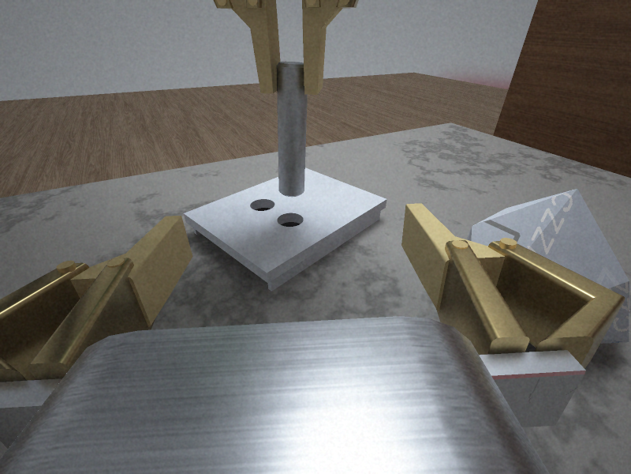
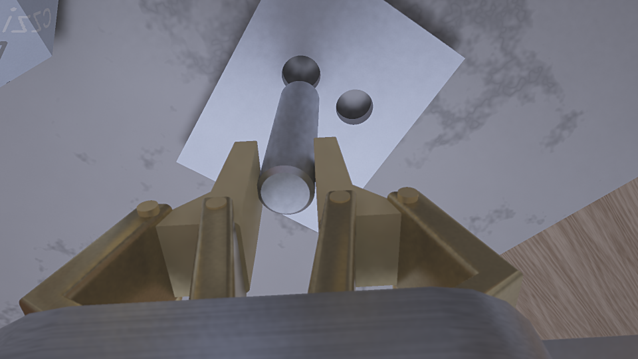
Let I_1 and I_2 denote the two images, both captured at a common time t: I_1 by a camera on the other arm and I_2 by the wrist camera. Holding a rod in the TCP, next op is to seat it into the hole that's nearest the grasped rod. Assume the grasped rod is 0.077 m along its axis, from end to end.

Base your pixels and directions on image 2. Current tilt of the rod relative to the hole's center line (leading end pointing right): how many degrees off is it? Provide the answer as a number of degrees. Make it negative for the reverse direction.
2
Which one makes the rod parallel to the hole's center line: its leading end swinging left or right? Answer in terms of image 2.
left
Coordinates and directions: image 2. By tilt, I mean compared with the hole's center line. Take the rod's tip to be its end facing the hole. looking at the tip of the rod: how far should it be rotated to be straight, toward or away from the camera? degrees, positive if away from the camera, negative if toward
+2°
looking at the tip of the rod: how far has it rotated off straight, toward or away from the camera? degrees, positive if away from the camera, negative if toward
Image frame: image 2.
-2°
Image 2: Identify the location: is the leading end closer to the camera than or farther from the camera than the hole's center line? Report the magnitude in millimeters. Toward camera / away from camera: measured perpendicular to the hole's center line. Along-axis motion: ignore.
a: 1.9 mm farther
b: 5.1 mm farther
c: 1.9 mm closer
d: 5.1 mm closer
b
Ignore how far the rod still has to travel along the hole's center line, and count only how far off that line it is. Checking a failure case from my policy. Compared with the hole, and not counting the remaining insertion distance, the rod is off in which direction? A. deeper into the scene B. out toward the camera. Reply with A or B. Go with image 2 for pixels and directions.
A
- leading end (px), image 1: x=291, y=192
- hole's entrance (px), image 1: x=290, y=219
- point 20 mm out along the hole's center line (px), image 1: x=289, y=193
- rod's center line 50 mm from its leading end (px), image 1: x=292, y=114
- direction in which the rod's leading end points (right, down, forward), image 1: [-0.05, 0.83, 0.56]
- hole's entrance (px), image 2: x=301, y=75
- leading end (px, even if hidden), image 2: x=299, y=98
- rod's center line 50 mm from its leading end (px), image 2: x=291, y=151
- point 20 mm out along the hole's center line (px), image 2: x=300, y=88
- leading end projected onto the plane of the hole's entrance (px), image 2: x=300, y=85
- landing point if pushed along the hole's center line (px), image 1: x=292, y=216
